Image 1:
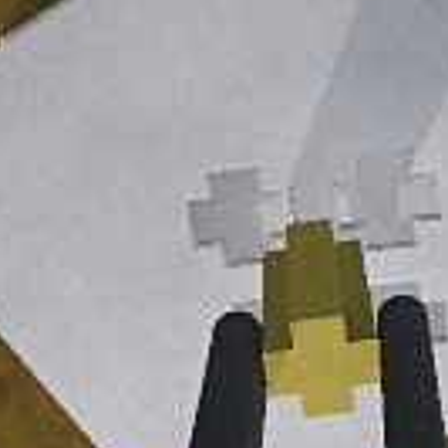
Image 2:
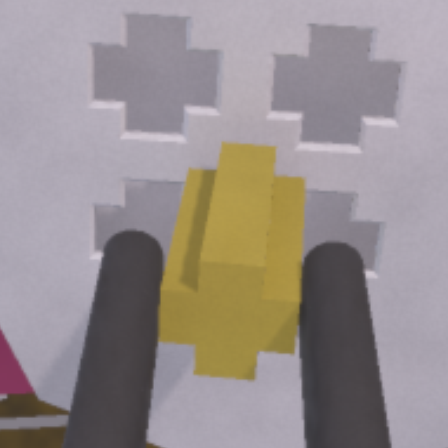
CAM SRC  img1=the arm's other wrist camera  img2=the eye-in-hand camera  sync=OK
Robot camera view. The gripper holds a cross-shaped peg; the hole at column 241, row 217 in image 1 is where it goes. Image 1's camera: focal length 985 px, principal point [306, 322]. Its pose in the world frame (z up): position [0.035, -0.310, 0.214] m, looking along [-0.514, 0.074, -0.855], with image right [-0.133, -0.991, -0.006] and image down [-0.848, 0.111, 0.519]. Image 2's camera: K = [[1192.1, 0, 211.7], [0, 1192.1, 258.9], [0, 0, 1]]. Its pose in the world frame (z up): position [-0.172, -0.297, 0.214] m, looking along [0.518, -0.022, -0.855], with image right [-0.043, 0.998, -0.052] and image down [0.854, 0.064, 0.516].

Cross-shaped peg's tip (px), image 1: [314, 265]
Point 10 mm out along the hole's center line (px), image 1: [238, 238]
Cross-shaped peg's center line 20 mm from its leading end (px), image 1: [318, 310]
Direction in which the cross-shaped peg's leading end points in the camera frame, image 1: [-0.03, -0.51, 0.86]
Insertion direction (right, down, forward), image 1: [0.01, -0.52, 0.85]
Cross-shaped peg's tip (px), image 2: [245, 196]
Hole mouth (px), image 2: [319, 246]
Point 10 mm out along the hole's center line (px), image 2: [320, 273]
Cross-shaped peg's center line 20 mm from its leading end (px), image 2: [237, 251]
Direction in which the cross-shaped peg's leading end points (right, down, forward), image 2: [0.09, -0.52, 0.85]
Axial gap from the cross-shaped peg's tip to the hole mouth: 4 mm
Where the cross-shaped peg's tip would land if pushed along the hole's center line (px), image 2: [246, 187]
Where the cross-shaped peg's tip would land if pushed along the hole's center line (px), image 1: [314, 257]
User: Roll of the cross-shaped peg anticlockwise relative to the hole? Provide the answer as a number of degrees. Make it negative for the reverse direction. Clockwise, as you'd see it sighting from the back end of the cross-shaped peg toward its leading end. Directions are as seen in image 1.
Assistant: -0.3
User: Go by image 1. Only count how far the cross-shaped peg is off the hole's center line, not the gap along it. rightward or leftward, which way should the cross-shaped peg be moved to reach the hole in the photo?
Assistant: leftward
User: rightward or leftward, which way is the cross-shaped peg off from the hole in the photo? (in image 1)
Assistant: rightward
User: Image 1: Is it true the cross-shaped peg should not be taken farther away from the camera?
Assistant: Yes
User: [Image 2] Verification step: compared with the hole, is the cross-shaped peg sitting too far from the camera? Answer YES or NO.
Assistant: NO
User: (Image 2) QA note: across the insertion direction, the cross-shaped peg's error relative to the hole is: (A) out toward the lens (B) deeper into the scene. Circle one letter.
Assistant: A
